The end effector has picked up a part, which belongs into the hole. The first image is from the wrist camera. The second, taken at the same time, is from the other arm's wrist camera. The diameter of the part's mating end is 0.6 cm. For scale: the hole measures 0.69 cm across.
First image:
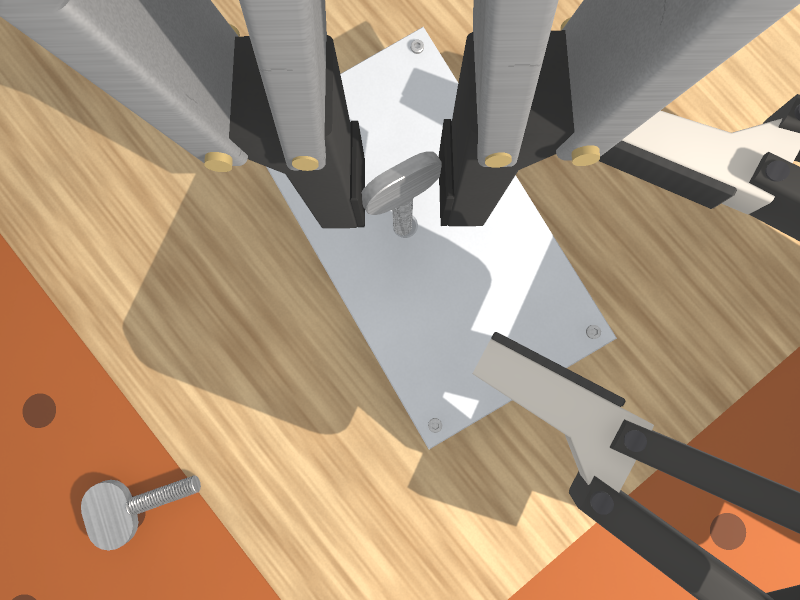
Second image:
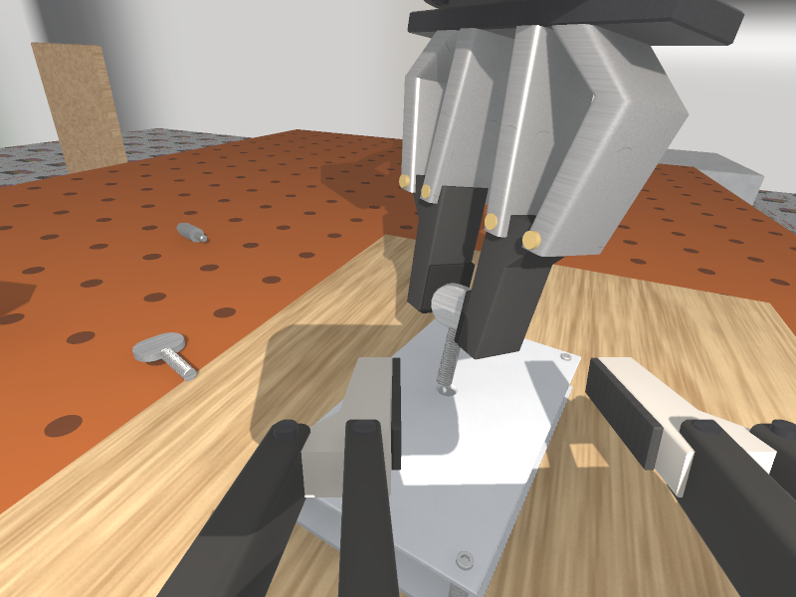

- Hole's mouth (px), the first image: (405, 225)
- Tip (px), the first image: (402, 226)
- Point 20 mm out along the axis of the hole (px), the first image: (404, 208)
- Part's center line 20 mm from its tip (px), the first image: (402, 201)
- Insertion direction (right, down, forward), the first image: [0.02, 0.08, 1.00]
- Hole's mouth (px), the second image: (446, 389)
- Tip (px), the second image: (443, 382)
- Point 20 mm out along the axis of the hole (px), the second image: (452, 345)
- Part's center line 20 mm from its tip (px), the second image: (455, 336)
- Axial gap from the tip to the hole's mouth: 3.3 mm
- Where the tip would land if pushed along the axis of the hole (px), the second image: (443, 389)
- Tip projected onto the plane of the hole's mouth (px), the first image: (402, 229)

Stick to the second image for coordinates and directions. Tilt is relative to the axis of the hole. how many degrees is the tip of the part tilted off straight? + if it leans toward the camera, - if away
+4°

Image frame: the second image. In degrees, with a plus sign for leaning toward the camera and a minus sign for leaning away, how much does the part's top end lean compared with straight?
-4°

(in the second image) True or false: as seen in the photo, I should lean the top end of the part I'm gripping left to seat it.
True

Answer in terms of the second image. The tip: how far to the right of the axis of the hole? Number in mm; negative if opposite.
-1.4

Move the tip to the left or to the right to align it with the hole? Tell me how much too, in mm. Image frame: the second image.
1.4 mm right
